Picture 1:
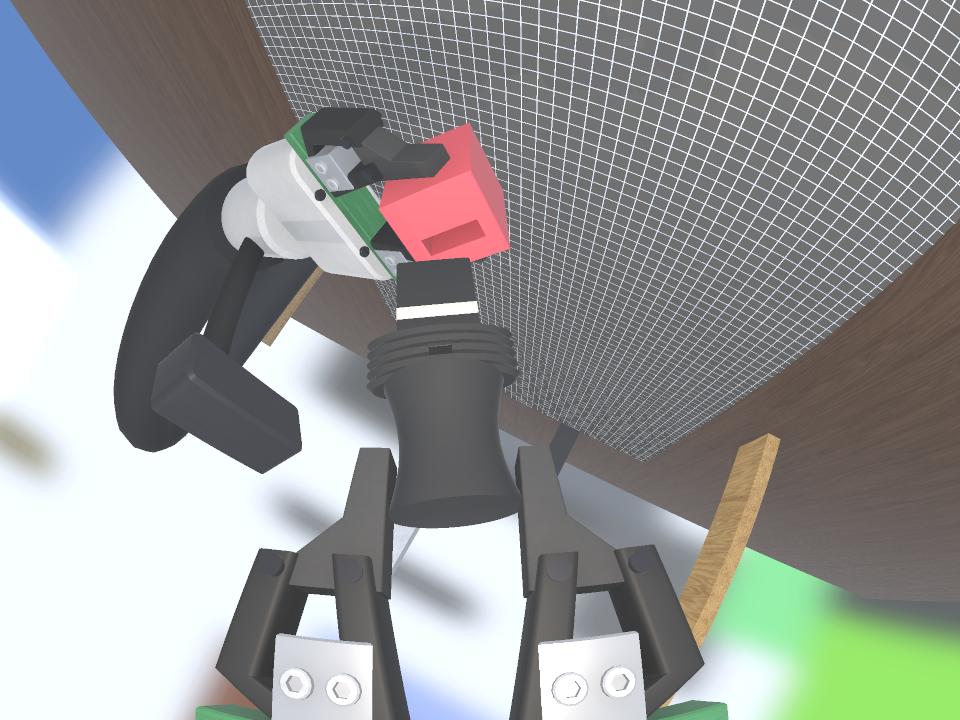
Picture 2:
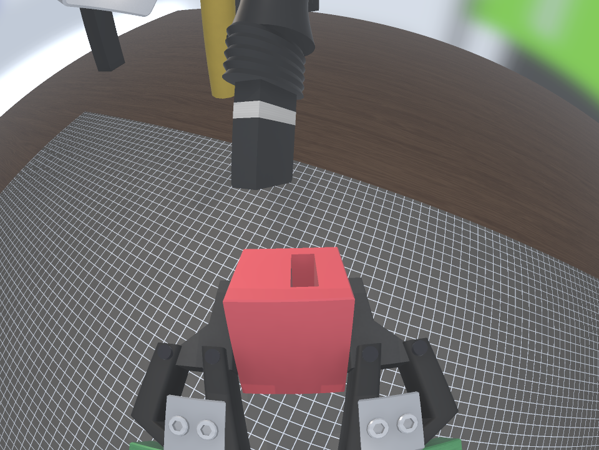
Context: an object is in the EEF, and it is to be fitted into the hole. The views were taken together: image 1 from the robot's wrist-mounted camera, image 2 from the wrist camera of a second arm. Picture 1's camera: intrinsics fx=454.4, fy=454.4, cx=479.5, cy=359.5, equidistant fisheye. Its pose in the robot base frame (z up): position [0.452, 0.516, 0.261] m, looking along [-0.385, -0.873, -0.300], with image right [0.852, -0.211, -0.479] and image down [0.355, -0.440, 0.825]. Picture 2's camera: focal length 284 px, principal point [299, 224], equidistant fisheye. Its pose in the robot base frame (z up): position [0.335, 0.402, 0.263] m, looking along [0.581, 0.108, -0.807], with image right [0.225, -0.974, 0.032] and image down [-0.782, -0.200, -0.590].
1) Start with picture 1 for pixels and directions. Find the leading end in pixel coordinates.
[433, 268]
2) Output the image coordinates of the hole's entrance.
[453, 238]
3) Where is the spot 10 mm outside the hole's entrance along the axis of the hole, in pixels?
[452, 257]
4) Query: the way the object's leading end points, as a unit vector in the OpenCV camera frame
[-0.12, -0.81, 0.57]
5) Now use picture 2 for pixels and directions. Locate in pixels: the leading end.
[264, 184]
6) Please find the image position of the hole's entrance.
[303, 268]
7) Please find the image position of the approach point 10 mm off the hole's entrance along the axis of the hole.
[303, 237]
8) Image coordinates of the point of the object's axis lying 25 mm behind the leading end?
[268, 90]
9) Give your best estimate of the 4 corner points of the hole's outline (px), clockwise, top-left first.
[291, 254], [314, 253], [318, 286], [290, 287]
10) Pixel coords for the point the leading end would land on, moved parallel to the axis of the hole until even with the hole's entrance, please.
[269, 270]
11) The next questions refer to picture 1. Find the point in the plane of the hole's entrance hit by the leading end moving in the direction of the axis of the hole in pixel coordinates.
[437, 216]
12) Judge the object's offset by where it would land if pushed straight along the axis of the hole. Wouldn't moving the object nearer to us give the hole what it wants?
No
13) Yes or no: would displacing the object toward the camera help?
No
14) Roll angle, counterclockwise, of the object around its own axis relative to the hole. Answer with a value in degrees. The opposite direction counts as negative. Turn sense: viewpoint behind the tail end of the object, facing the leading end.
-24
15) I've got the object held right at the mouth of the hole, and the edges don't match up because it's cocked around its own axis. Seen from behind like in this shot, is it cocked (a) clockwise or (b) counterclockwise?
a
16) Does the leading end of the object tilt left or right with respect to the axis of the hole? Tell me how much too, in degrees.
6° left
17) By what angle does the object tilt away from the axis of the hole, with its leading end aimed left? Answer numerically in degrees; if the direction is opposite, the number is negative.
6
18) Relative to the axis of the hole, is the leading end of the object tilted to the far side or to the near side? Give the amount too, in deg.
2° to the near side
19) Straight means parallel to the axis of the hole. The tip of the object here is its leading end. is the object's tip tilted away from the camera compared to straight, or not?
no
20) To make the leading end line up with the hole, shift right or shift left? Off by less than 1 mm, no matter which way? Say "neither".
right
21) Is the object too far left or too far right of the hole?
left
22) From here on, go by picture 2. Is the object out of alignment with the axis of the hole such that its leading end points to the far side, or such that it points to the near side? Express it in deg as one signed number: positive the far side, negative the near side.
-4
